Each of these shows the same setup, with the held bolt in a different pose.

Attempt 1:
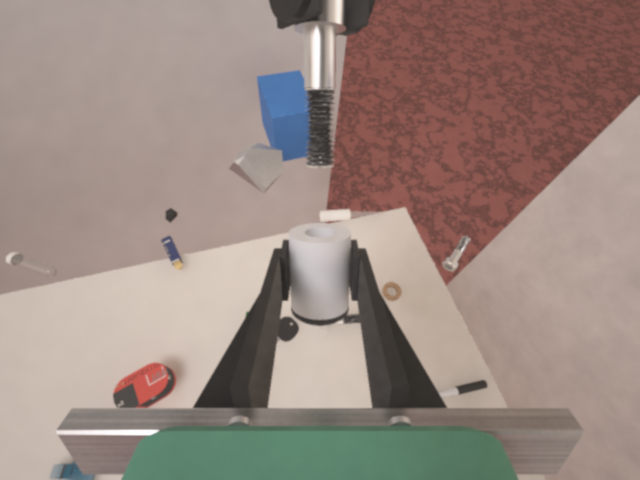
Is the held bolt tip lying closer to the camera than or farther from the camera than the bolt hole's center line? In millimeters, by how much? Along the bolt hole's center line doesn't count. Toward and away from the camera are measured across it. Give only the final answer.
0.0 mm
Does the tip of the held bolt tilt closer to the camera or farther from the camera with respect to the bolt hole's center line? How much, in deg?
0.0 degrees
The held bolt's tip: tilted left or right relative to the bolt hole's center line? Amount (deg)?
0.0 degrees
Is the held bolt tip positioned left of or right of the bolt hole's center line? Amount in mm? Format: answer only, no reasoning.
0.0 mm
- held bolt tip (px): (319, 166)
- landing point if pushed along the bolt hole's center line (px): (319, 232)
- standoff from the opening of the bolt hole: 27.9 mm

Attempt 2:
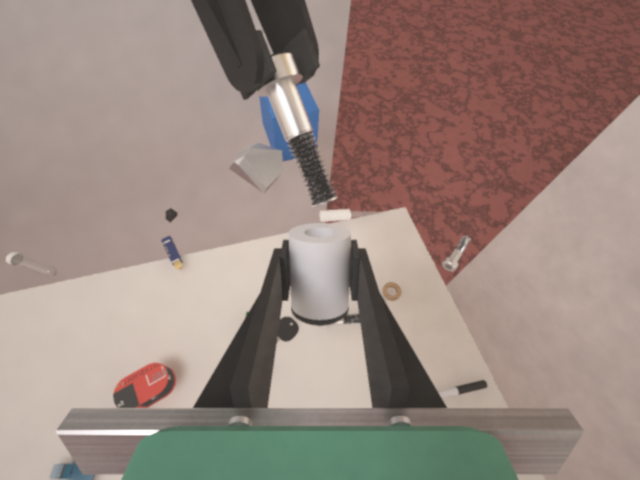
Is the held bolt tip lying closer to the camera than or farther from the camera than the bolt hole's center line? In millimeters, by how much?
closer, 1.8 mm
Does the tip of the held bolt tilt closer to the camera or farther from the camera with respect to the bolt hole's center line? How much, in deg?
closer, 7.7 degrees
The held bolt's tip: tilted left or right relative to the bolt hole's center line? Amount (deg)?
right, 21.3 degrees
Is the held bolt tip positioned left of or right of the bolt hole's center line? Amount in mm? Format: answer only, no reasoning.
right, 2.1 mm
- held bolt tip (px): (325, 202)
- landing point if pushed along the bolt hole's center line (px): (324, 233)
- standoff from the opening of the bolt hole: 13.6 mm

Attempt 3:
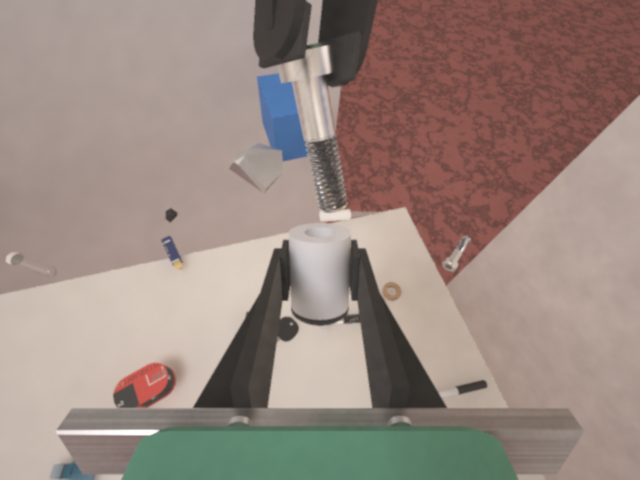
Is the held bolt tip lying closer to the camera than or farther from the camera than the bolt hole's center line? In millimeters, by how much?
closer, 5.0 mm
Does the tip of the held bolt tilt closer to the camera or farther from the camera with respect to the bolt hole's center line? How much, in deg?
farther, 10.2 degrees
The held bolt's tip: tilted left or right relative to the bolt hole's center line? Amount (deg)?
right, 10.7 degrees
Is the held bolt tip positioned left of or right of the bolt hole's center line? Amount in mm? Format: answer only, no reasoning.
right, 5.4 mm
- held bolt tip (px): (333, 206)
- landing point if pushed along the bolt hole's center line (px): (332, 236)
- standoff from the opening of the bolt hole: 12.5 mm

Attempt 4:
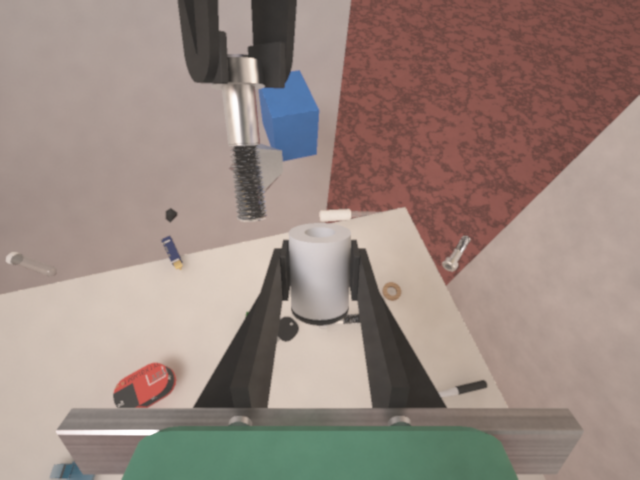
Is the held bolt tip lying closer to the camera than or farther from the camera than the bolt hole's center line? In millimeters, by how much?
closer, 5.6 mm
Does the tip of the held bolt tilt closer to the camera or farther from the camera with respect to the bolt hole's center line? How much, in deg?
closer, 2.9 degrees
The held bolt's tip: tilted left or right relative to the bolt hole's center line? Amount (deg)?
right, 2.3 degrees
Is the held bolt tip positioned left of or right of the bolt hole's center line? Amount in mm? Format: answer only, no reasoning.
left, 27.6 mm
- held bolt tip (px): (252, 218)
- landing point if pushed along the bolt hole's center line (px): (253, 238)
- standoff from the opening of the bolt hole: 8.6 mm
